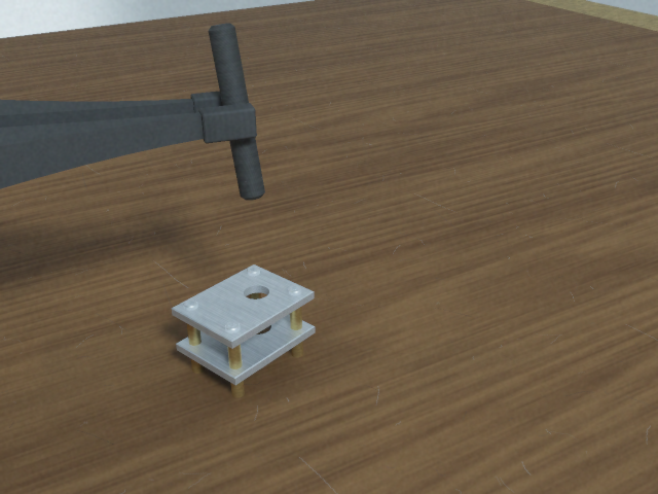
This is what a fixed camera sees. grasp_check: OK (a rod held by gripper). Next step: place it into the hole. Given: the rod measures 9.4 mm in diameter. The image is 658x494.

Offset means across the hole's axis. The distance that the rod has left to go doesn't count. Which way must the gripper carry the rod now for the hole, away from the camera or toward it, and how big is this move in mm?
Away from the camera, 6.6 mm.

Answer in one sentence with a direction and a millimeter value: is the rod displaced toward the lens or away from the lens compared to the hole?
It is displaced 6.6 mm toward the lens.

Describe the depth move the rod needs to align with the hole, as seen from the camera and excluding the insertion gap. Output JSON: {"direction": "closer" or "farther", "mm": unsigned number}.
{"direction": "farther", "mm": 6.6}

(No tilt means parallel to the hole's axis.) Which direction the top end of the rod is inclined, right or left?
It is inclined to the left.

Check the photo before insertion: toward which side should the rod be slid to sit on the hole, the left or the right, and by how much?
The left, 1.3 mm

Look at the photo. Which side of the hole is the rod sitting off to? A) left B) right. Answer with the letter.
B

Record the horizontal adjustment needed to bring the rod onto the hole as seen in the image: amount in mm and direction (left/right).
1.3 mm left

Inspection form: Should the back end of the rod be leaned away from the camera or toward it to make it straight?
The back end should be leaned 10° toward the camera.

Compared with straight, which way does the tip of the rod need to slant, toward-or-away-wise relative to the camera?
Away from the camera

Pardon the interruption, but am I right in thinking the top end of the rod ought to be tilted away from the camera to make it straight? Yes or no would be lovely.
No
